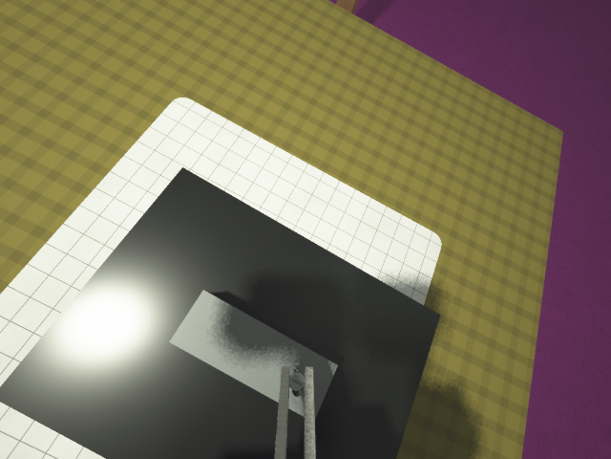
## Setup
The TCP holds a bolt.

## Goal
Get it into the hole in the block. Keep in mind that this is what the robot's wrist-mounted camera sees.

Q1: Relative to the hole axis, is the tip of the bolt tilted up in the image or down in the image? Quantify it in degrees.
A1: Down, 1.3°

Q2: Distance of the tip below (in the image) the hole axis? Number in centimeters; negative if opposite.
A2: -0.83

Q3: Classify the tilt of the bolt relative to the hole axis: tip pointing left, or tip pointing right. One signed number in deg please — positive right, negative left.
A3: 9.7

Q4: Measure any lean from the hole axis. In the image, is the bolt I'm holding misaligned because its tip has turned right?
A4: Yes
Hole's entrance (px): (297, 390)
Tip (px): (297, 369)
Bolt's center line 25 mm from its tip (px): (297, 381)
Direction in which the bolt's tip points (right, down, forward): [-0.02, 0.31, 0.95]
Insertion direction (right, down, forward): [-0.19, 0.29, 0.94]
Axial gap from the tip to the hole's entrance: 0.04 cm
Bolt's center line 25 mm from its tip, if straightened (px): (309, 383)
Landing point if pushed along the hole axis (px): (297, 369)
